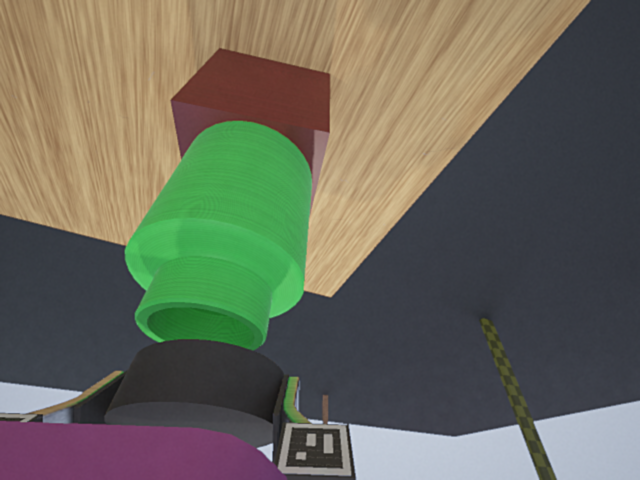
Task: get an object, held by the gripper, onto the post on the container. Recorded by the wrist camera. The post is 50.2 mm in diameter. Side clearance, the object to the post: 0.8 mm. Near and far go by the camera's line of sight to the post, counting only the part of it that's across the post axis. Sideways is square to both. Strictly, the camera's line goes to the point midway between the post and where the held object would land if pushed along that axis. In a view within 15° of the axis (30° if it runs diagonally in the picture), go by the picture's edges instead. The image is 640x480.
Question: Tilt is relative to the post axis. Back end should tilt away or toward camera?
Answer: away

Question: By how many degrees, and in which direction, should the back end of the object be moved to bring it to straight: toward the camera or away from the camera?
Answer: 5°, away from the camera

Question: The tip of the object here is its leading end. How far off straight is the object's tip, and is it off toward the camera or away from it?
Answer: 5°, away from the camera

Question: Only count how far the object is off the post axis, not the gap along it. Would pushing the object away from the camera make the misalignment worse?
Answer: Yes

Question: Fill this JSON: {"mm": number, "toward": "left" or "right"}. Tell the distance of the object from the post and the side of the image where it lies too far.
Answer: {"mm": 8.1, "toward": "right"}
